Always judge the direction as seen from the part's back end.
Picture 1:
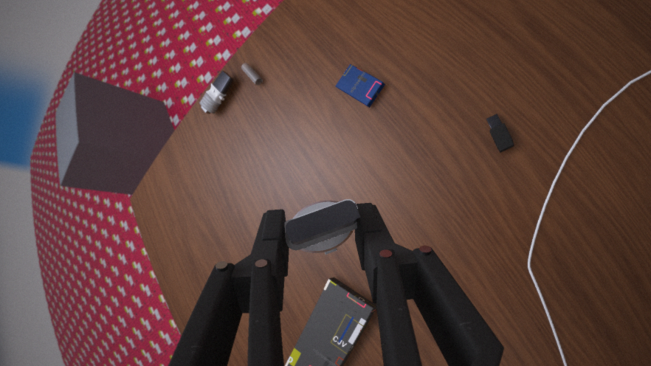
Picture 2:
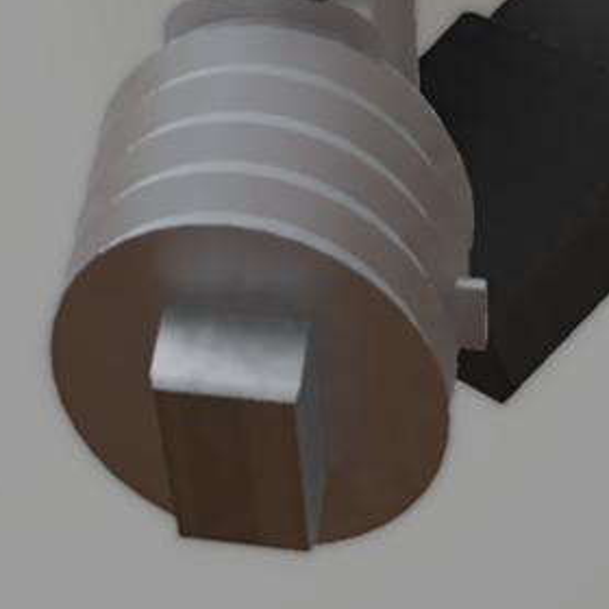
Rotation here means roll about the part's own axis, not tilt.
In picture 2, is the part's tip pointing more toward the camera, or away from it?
Toward

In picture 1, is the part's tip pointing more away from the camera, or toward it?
Away

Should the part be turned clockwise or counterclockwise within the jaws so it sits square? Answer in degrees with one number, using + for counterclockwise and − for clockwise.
-16

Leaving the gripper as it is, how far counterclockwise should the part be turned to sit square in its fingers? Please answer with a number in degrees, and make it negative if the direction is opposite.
-16
